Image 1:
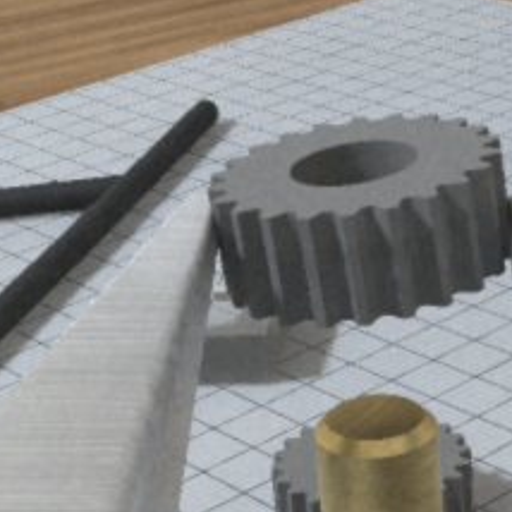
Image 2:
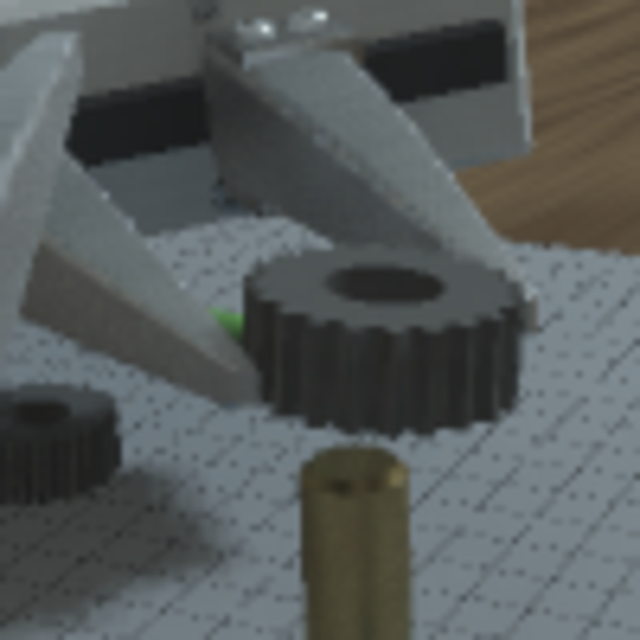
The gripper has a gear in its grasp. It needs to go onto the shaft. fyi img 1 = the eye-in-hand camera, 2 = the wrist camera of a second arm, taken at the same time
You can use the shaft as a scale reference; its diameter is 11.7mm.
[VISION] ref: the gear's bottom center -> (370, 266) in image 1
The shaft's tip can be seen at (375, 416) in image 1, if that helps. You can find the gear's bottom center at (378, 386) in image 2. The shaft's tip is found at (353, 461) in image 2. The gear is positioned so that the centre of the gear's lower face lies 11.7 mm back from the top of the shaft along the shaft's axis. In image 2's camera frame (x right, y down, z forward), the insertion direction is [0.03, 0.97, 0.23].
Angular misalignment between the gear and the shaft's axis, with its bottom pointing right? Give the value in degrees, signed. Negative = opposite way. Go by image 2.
-4.7
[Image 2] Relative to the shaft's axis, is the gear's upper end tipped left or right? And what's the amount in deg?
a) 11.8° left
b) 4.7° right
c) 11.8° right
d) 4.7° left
b
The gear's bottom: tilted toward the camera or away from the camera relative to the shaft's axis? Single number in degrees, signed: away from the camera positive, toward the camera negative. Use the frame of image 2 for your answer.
-0.8
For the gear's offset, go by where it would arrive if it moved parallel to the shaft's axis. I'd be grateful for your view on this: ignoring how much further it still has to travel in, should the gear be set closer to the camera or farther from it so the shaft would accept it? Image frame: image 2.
farther
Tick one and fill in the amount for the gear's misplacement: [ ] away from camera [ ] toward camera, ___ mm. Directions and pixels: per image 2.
Toward camera, 8.4 mm
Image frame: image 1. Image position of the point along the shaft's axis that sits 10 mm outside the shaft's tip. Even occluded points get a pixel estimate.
(367, 320)
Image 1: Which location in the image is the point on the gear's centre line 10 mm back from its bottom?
(354, 169)
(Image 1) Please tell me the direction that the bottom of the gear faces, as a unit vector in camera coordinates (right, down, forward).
[0.15, 0.92, 0.35]
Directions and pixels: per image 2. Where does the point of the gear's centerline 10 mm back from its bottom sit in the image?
(384, 291)
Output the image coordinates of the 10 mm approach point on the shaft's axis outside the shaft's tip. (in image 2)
(350, 372)
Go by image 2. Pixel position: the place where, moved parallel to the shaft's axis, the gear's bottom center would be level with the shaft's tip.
(381, 493)
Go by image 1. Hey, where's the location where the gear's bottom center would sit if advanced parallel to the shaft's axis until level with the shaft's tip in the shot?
(378, 374)
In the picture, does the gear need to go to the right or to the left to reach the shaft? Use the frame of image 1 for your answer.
It needs to go to the left.
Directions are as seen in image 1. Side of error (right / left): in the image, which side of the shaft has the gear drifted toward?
Right
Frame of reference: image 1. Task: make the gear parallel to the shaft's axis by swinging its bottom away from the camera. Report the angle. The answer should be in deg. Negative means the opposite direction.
+1.1
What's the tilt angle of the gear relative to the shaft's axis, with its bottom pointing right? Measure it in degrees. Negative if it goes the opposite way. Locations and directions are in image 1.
+4.6
